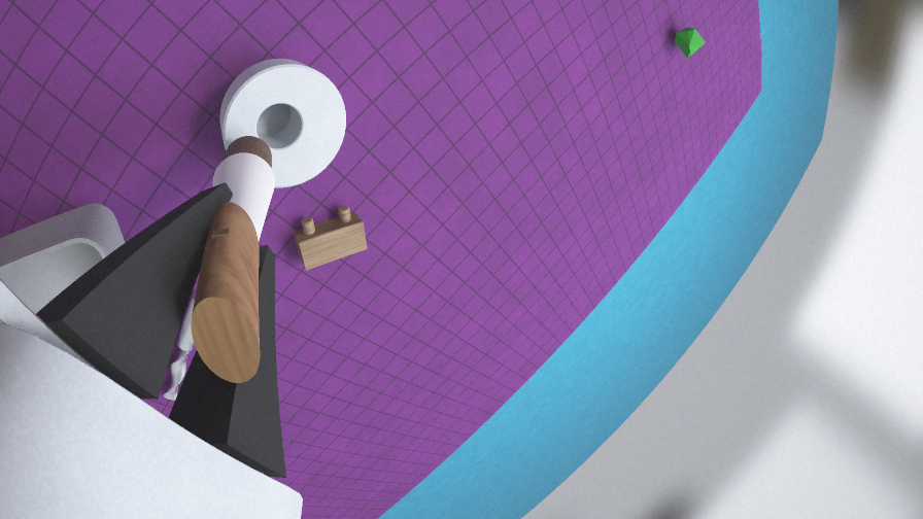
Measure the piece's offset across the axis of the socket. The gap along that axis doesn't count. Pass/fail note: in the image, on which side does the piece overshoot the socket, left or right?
Left
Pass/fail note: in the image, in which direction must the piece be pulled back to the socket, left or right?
Right
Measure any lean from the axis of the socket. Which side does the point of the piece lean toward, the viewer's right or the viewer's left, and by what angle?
The viewer's right, 11°
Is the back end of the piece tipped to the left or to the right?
left
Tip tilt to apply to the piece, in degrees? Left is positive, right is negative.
+11°
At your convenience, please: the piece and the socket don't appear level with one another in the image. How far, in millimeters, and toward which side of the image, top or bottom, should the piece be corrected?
Toward the top, 6.8 mm
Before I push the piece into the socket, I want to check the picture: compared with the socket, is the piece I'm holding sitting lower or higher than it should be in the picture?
lower
